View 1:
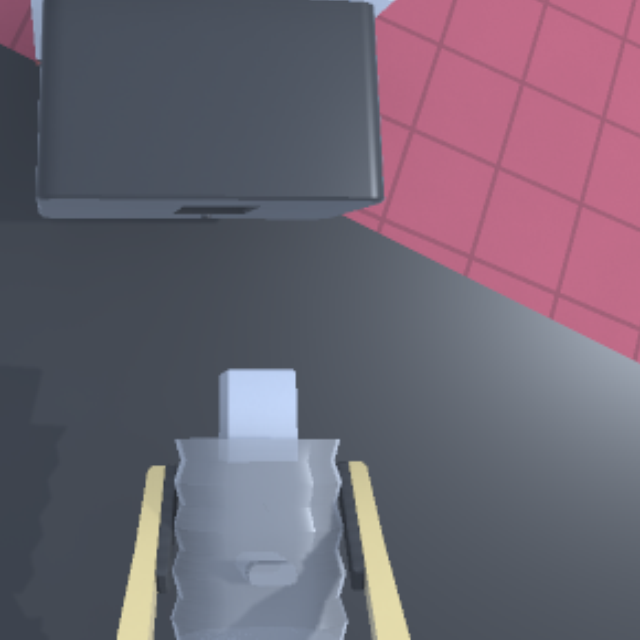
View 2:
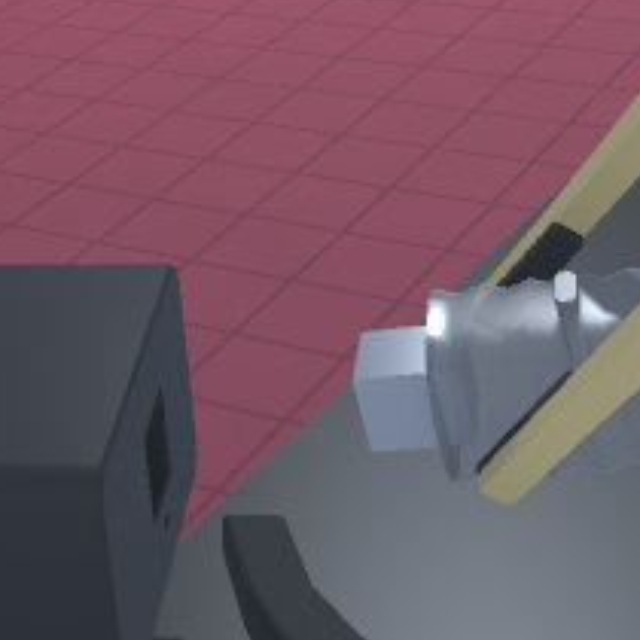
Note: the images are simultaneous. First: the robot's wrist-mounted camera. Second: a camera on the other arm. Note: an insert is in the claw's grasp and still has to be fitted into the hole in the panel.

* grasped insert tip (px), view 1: (256, 371)
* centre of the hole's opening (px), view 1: (215, 210)
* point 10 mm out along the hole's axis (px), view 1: (216, 270)
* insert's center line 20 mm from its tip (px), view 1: (257, 514)
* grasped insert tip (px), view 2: (365, 391)
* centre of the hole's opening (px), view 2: (158, 456)
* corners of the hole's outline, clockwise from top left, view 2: (160, 389), (170, 471), (155, 525), (145, 440)
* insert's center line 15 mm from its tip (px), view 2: (488, 379)
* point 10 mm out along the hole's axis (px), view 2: (238, 458)
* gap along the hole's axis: 25.6 mm
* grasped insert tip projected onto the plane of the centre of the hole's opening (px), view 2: (159, 388)
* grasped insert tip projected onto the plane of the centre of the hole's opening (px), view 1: (252, 206)
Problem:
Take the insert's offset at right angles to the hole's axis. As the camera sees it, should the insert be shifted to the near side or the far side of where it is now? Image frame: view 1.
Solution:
the far side
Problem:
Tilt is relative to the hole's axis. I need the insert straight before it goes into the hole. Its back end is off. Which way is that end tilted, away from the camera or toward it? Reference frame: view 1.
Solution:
Toward the camera.
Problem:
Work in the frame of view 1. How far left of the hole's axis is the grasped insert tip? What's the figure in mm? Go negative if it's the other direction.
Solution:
-6.1
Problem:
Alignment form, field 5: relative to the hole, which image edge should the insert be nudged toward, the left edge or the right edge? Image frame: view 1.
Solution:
Left edge
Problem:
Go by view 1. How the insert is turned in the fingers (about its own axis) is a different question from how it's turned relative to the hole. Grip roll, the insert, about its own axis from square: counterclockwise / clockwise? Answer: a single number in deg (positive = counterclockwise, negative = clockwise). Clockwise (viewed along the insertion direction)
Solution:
-9.5
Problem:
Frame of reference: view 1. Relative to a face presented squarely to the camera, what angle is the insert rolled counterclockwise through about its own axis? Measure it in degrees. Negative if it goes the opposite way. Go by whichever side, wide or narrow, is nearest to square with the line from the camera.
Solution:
-9.6
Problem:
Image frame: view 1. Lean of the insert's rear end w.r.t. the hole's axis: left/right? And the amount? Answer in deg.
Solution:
0.8° left
